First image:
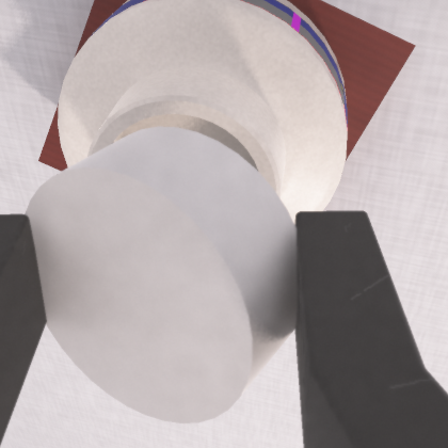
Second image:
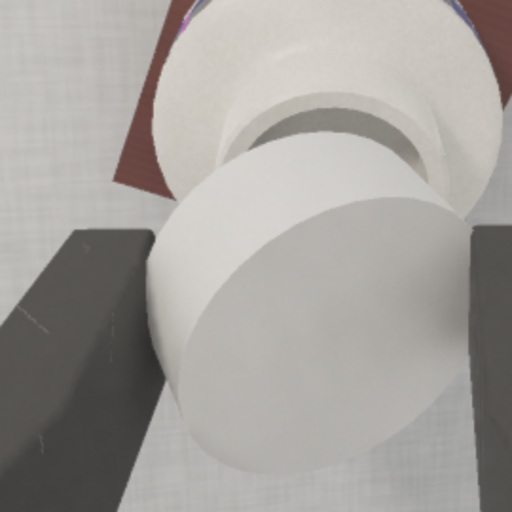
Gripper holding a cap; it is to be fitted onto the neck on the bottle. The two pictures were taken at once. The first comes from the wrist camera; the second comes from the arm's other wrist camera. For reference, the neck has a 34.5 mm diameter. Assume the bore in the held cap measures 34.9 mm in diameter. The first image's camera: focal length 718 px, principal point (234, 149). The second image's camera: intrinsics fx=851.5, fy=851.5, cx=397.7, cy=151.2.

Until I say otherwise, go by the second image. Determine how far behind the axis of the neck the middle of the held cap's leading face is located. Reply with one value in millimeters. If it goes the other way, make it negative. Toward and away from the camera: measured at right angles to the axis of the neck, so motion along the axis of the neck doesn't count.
+0.4
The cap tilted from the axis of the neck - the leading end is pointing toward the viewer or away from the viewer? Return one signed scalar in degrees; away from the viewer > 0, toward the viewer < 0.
-1
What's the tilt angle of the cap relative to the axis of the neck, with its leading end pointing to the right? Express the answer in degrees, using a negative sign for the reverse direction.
-23
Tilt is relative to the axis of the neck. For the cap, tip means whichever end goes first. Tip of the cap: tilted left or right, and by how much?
Left by 23°
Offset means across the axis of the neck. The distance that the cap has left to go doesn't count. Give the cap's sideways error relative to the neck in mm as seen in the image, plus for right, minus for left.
-5.1 mm
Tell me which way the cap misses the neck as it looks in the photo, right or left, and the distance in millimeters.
Left, 5.1 millimeters
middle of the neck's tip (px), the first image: (181, 188)
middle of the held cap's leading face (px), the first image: (192, 246)
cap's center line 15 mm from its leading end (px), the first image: (130, 298)
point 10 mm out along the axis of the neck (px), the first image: (168, 219)
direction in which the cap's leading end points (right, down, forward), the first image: [0.51, -0.36, 0.78]
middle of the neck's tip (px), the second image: (332, 194)
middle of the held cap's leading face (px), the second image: (294, 266)
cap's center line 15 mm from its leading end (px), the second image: (344, 340)
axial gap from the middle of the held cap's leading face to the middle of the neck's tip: 17.0 mm
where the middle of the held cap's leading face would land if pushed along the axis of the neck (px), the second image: (297, 196)
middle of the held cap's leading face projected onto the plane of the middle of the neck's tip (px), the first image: (210, 189)
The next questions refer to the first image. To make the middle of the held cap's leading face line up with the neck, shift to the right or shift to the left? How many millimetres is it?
left, 4.9 mm
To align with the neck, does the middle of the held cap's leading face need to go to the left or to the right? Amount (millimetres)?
left, 4.9 mm
